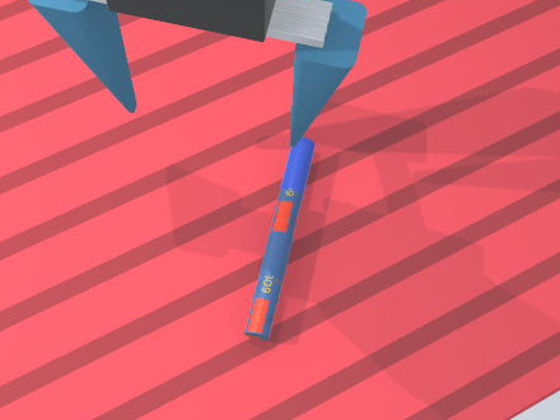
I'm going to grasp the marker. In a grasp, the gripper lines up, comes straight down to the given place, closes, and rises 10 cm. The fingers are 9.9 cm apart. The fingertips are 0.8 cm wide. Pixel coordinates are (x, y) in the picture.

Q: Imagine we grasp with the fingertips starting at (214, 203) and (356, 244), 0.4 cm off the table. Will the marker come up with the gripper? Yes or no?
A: Yes
